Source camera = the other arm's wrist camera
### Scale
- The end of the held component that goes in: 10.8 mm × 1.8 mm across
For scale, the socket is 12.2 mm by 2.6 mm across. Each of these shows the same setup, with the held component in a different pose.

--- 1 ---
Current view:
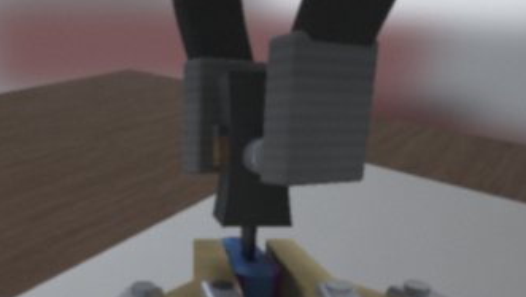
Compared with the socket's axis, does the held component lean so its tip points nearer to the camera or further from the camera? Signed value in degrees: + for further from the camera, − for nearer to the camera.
0

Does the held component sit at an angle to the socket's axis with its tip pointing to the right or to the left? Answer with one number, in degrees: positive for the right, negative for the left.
0

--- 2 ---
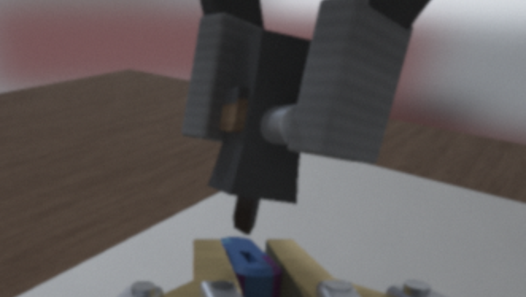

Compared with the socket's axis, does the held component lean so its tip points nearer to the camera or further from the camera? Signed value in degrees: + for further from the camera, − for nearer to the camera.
-2

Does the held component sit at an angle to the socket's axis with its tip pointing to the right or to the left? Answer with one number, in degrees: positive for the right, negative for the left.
-9

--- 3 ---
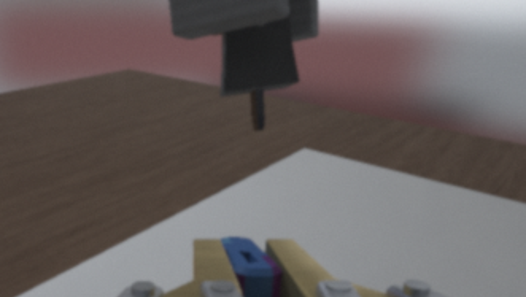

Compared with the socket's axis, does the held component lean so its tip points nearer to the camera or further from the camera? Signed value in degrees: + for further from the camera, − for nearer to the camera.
2

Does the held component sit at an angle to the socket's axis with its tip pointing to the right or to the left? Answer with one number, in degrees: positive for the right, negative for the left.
7

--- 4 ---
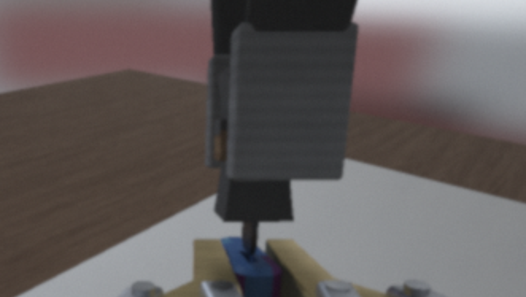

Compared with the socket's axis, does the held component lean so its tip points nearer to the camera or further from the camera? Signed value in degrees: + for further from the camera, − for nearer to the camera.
0

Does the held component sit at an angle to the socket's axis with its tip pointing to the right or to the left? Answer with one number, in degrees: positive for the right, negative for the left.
0

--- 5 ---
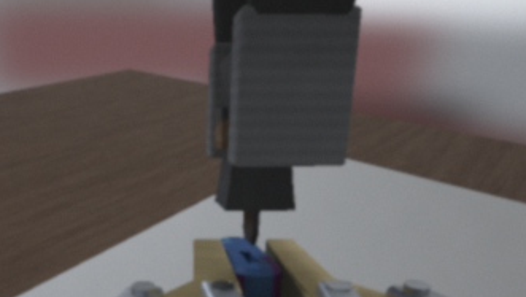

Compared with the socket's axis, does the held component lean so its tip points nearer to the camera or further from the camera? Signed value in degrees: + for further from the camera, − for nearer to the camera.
0

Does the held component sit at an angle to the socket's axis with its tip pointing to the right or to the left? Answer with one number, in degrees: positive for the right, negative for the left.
0

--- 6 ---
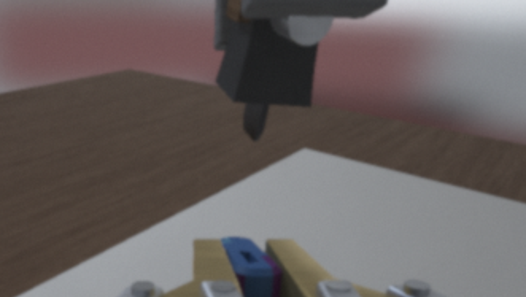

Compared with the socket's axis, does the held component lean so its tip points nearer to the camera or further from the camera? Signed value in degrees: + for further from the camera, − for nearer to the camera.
17

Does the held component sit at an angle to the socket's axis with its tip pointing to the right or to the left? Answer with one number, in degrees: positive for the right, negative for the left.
-9

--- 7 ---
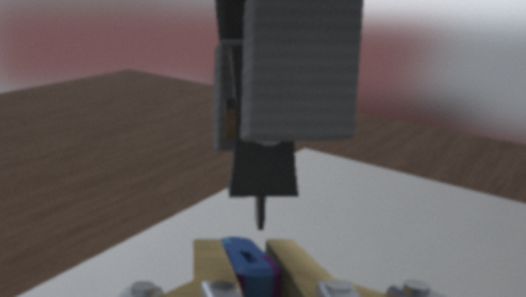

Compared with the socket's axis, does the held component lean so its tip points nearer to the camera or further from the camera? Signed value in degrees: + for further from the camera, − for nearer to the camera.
1

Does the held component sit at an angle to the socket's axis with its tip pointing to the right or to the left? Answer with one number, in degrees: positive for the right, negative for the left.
2

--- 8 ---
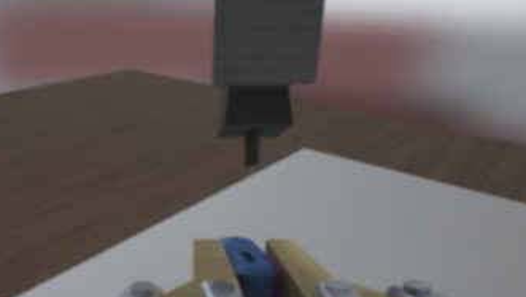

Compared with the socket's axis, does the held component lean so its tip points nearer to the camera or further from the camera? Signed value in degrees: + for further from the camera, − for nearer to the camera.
-11

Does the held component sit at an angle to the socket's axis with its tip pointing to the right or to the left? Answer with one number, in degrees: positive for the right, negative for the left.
2
